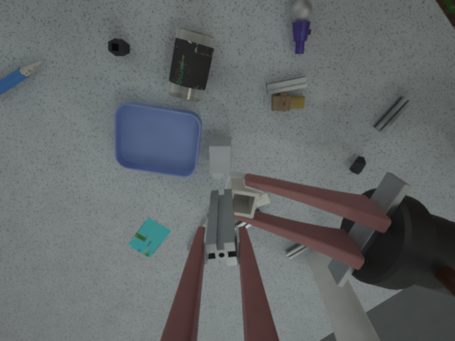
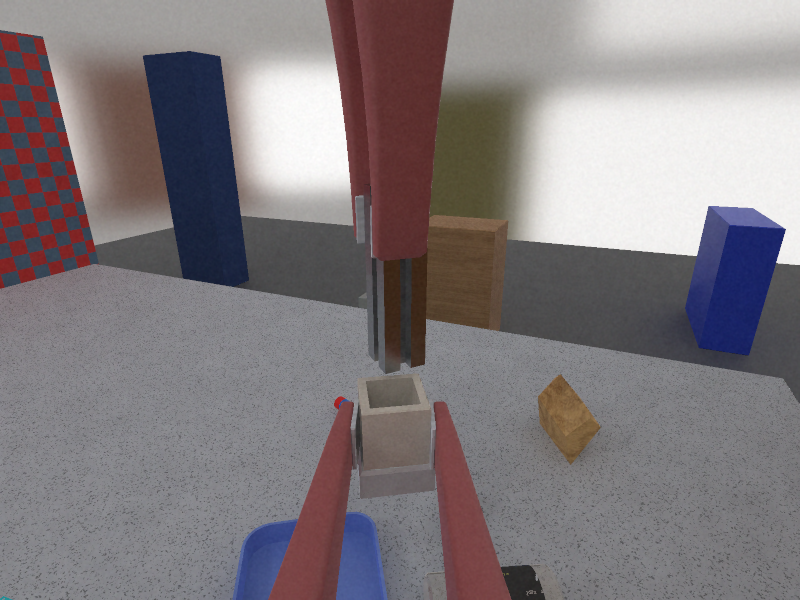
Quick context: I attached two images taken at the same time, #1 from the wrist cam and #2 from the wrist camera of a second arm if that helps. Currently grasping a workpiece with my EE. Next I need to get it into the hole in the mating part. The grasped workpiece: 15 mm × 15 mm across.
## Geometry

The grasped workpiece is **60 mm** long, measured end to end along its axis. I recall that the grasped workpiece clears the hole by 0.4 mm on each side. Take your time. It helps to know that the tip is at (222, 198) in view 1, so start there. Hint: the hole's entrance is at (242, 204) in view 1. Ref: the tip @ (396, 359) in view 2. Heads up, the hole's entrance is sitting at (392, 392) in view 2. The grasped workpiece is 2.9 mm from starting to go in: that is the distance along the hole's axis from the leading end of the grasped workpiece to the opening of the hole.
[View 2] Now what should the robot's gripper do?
Turn the workpiece 17.0° clockwise, as seen from its back end. Move the workpiece 1.4 mm to the left and 16.2 mm toward the viewer. Then slide it straight in.

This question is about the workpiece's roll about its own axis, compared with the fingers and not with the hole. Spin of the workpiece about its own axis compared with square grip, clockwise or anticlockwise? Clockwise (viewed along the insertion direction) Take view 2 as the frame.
anticlockwise

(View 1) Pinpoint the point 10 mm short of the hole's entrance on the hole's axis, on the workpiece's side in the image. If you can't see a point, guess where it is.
(243, 211)

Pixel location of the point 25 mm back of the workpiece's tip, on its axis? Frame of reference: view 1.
(222, 217)

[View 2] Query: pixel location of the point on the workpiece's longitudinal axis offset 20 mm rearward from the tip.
(395, 307)

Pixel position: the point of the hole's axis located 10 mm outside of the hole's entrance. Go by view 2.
(391, 364)

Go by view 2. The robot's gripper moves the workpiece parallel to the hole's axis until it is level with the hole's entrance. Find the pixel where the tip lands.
(396, 366)

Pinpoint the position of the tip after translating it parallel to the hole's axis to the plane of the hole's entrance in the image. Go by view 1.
(222, 196)
